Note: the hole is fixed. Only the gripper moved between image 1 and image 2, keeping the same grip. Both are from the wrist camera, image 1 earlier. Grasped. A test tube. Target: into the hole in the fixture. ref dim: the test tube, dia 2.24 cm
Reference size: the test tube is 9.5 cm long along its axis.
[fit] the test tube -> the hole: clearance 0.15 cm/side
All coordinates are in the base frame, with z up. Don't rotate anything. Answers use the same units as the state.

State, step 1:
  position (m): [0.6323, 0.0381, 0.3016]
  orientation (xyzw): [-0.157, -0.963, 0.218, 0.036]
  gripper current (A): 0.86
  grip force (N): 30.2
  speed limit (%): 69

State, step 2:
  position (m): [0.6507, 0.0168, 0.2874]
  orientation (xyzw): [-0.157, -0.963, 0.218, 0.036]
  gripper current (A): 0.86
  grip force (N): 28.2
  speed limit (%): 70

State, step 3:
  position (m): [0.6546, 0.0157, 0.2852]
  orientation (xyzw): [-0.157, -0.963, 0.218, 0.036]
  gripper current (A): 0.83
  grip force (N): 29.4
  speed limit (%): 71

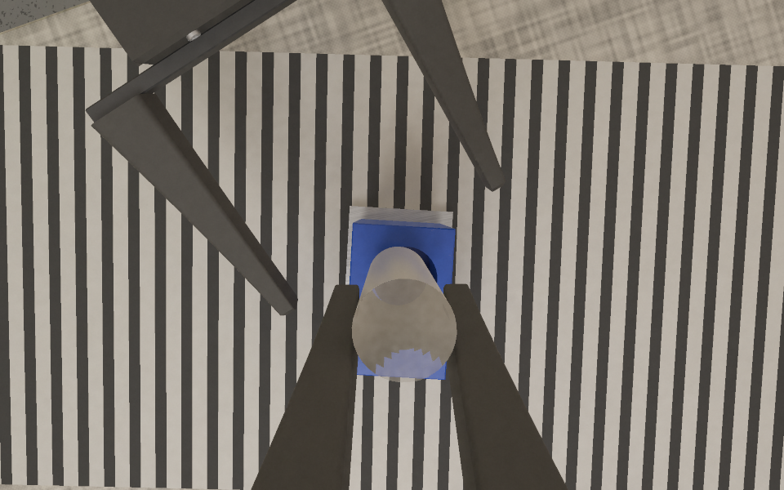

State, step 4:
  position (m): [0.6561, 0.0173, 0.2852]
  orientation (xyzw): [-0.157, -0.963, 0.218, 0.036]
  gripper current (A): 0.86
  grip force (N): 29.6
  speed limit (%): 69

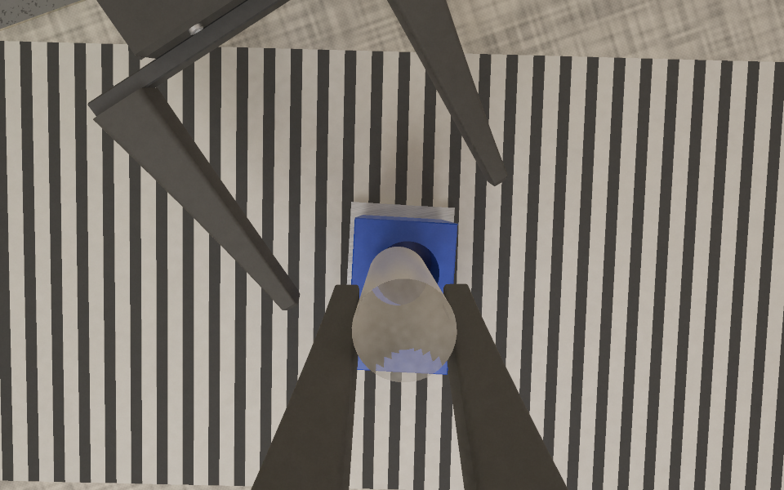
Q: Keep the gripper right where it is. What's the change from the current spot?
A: [0.0000, 0.0000, 0.0000]
